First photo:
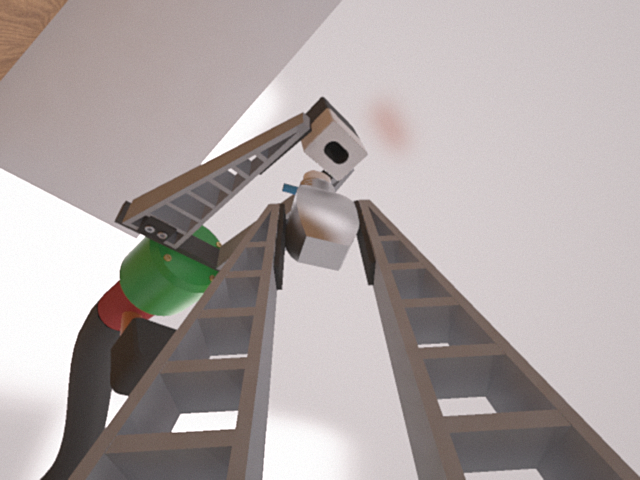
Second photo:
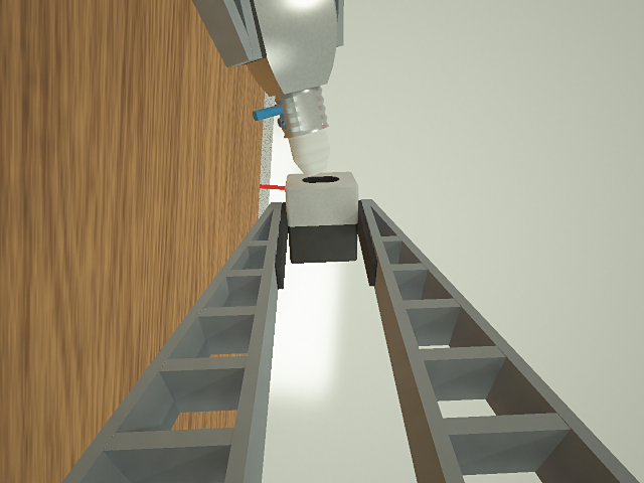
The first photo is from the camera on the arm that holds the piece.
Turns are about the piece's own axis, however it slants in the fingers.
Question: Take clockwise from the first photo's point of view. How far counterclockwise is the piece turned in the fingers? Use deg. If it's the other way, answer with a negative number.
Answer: -19
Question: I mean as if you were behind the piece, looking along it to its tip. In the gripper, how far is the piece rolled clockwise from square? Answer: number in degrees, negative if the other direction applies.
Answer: 19
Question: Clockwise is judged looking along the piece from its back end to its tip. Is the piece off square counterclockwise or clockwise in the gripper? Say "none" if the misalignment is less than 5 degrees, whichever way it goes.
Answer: Clockwise
